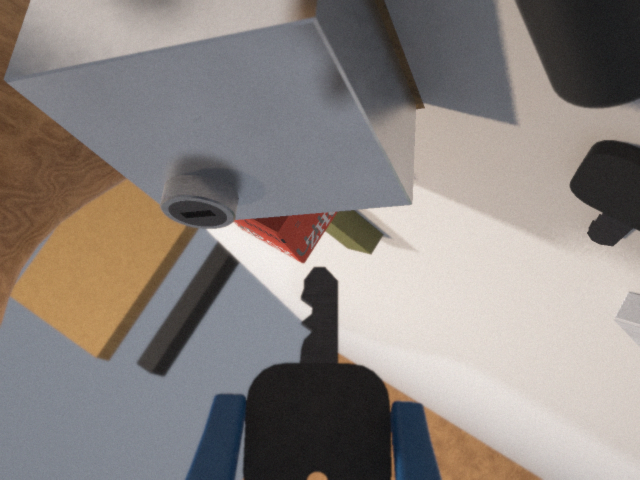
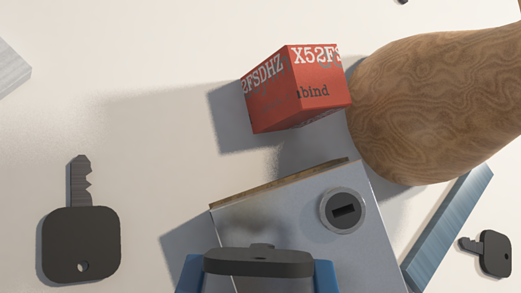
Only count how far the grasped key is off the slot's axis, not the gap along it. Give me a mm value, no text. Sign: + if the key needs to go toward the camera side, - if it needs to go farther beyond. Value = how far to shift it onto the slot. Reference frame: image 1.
-15.9
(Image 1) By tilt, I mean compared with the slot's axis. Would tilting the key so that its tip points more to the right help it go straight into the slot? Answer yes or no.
yes
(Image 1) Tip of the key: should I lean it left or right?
Right.
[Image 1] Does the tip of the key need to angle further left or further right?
Further right
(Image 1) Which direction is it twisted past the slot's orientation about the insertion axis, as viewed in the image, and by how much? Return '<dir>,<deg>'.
clockwise,21
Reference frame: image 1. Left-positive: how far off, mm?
-27.9 mm
